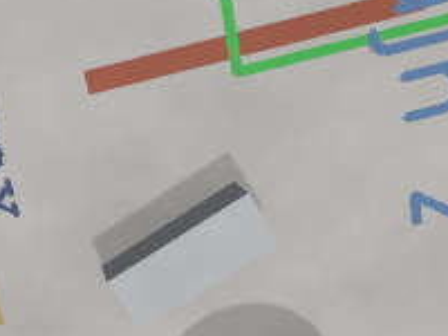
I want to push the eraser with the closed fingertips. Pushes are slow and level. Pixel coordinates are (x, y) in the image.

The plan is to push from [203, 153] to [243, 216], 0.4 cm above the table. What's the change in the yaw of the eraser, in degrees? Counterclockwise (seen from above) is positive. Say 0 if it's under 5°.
-28

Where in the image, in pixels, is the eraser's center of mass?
[187, 255]

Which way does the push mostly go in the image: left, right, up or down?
down
